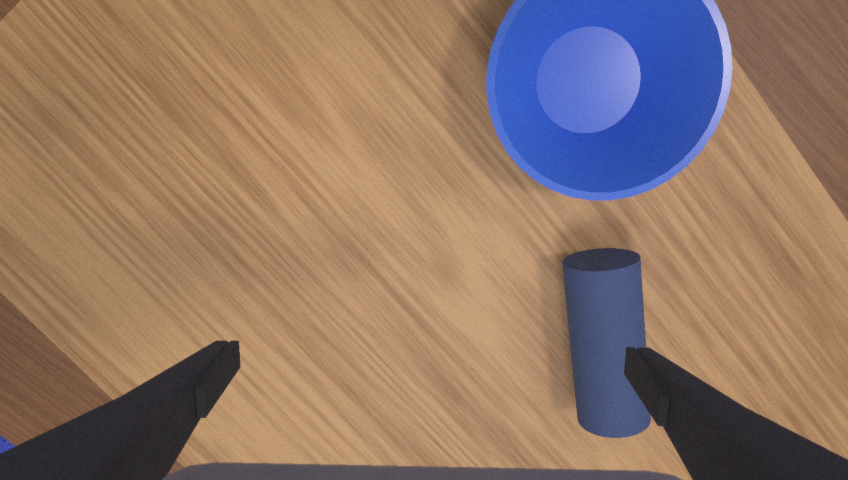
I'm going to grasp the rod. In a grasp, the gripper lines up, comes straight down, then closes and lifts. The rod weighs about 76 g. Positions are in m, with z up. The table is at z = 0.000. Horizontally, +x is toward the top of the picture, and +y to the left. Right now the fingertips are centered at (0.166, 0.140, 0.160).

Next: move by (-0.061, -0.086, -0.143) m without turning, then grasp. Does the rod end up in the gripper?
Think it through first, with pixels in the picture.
Open fingertips: (511, 345) and (703, 348)
Their height above the table: 0.017 m
Way in: clear.
The fingers overlap it by 0.019 m from their tips.
Width at the pads: 0.036 m
Once gripped, the pads press on it about 10° from head-on.
Weight: about 76 g
Center of mass: (607, 341), 0.004 m horizontally from the middle of where it's gripped
The pads can hold that.
Answer: Yes.

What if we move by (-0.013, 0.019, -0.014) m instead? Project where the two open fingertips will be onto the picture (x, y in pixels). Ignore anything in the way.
(188, 376) and (533, 382)

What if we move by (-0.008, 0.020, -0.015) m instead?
(185, 356) and (531, 361)
